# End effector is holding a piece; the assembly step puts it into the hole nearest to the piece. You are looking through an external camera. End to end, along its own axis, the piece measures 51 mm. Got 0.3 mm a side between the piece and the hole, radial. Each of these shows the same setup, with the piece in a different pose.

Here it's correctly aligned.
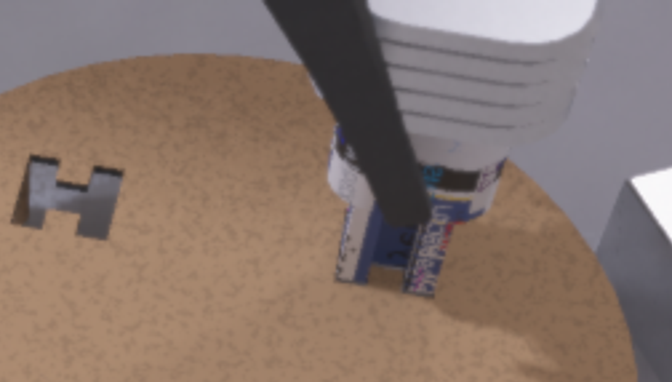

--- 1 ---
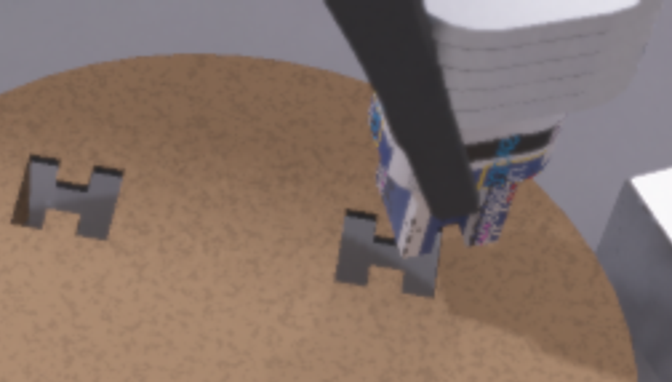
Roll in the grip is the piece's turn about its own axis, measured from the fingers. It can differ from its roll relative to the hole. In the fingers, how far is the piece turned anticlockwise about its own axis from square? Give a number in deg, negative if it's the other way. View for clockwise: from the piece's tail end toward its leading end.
23
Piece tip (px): [435, 212]

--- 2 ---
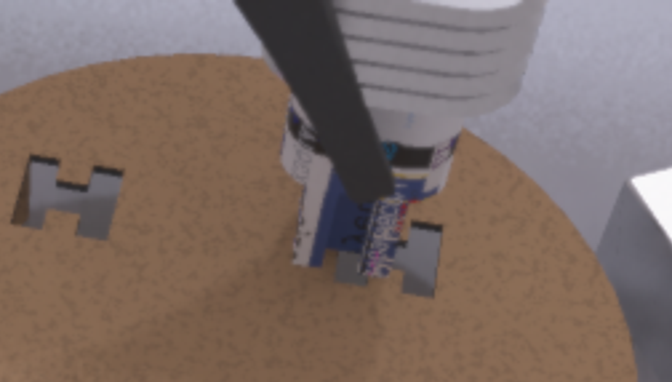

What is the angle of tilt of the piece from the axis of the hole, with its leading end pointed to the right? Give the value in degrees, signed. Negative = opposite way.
0

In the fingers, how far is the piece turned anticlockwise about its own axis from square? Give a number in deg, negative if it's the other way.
-4
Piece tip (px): [343, 238]

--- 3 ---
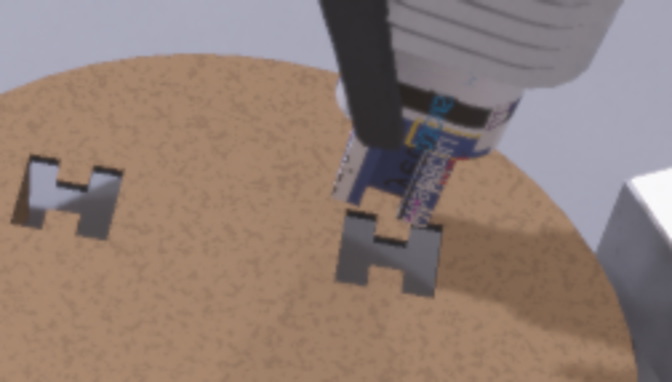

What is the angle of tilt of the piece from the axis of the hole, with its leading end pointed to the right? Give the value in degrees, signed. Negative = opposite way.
-6

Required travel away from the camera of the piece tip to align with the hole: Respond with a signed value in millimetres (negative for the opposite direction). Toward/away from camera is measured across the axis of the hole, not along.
-2

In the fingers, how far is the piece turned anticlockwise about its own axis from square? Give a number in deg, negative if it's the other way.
14
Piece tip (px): [387, 178]

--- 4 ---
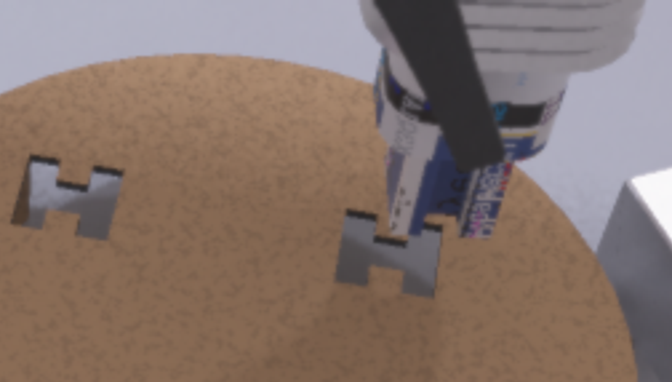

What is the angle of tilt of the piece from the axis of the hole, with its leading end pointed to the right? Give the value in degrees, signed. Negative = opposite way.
1

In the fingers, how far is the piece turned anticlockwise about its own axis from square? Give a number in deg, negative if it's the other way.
0
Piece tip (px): [436, 201]

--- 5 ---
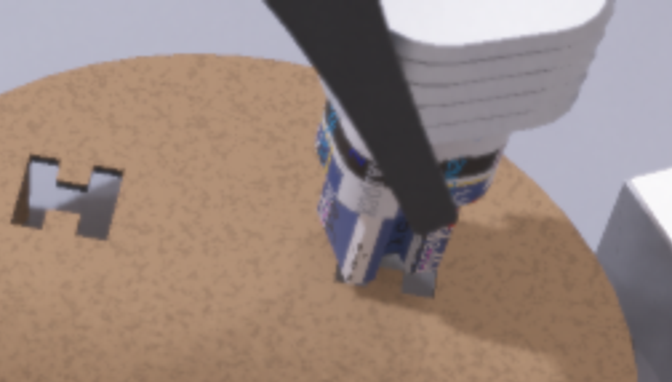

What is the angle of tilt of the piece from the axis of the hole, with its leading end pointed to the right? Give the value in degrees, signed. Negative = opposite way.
-3

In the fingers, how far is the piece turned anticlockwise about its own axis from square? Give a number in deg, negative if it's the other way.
11
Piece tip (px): [375, 242]

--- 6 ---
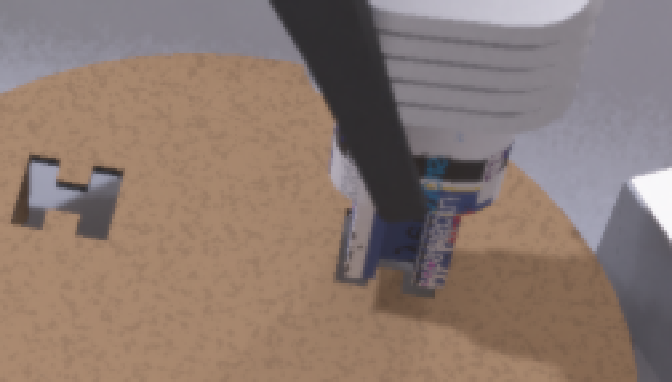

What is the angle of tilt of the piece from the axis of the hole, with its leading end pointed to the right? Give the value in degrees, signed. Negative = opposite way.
2

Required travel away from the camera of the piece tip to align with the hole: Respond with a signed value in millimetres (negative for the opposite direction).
4

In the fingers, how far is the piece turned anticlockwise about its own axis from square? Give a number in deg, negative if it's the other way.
6
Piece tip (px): [396, 247]
